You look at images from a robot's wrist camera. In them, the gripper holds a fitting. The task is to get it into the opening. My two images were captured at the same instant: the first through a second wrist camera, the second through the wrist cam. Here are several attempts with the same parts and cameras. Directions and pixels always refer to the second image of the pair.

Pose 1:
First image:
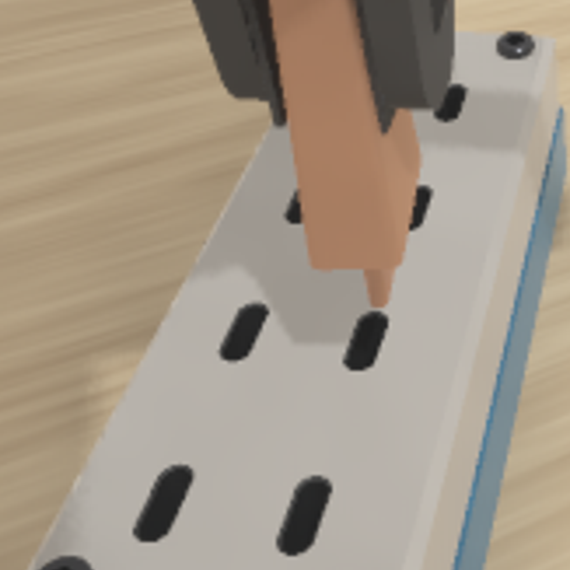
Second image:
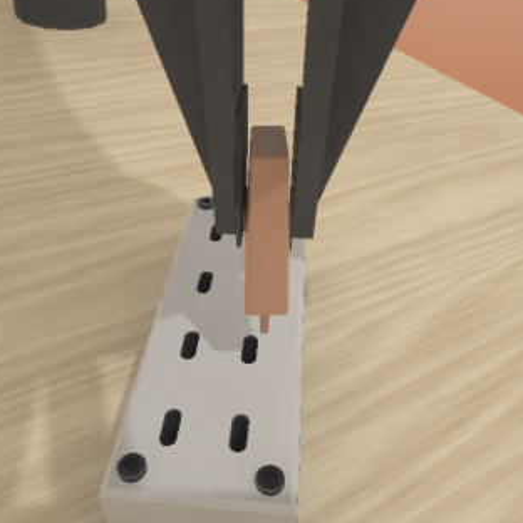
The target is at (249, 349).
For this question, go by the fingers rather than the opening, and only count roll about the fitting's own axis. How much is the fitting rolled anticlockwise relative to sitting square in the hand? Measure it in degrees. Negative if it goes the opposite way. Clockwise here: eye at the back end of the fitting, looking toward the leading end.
6

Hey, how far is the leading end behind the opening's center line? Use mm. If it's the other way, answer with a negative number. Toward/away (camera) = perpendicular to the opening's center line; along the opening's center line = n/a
-0.1

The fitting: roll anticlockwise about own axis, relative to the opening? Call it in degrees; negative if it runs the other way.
6

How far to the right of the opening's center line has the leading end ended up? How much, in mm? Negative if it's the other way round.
3.2

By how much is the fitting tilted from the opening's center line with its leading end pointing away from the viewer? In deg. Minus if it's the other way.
0

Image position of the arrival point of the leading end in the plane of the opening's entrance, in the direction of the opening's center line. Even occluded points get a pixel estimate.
(263, 349)

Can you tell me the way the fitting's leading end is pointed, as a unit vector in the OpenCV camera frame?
[0.00, 0.76, 0.65]

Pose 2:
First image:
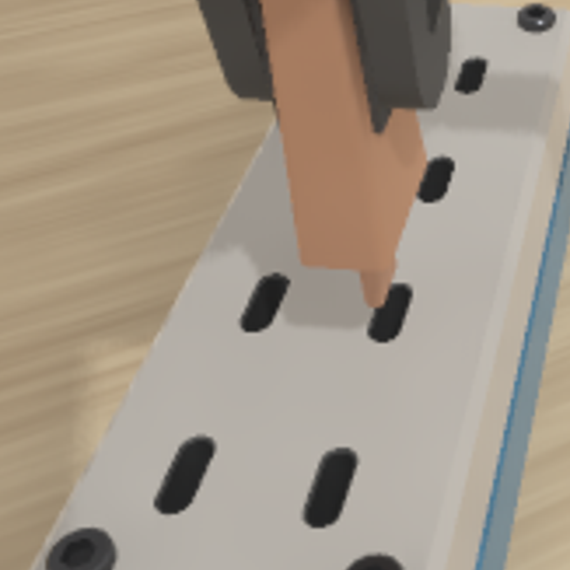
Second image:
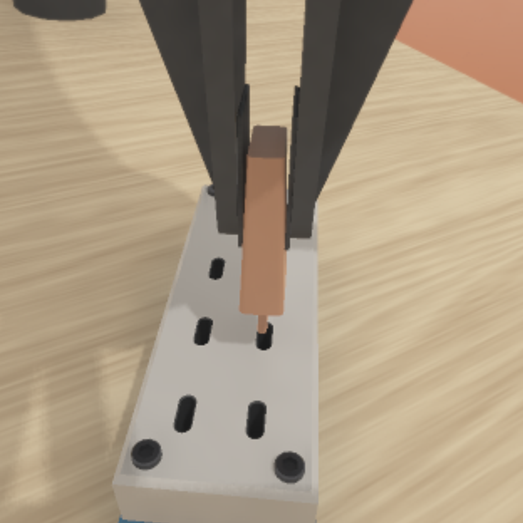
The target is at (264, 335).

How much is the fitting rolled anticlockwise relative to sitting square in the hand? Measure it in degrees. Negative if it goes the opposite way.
0

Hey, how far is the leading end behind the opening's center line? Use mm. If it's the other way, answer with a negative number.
0.0

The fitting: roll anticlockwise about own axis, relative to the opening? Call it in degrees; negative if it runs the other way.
0

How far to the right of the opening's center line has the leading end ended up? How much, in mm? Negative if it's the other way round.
-0.5

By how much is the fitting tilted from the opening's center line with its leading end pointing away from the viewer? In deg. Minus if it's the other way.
0

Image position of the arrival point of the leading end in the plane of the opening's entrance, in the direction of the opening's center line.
(262, 335)

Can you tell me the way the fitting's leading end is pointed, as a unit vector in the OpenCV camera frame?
[0.00, 0.76, 0.65]

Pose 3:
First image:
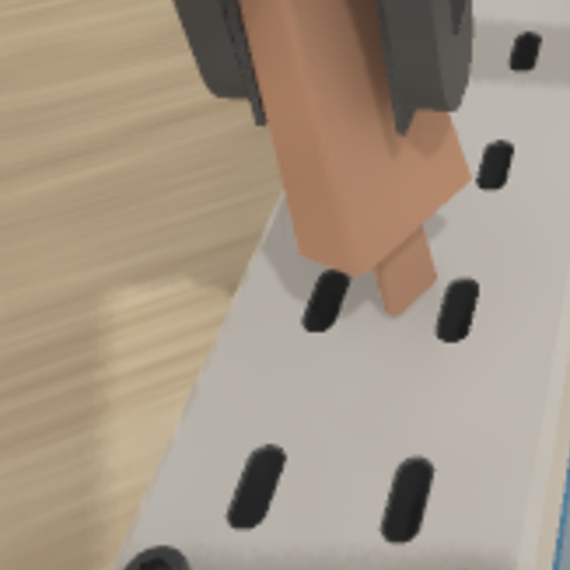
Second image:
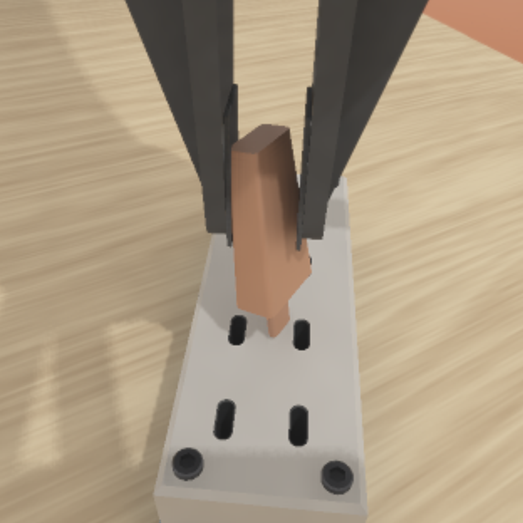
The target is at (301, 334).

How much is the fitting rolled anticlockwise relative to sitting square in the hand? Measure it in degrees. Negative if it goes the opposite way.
-27

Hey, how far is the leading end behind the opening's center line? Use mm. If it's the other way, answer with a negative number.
0.7

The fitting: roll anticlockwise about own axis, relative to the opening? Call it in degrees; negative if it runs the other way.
-26

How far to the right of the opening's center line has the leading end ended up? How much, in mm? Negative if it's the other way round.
-5.1

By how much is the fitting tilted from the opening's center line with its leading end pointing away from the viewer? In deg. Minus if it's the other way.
-6

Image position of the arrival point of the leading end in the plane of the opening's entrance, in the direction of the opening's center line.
(279, 329)

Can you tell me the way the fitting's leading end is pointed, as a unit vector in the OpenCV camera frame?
[0.11, 0.80, 0.59]
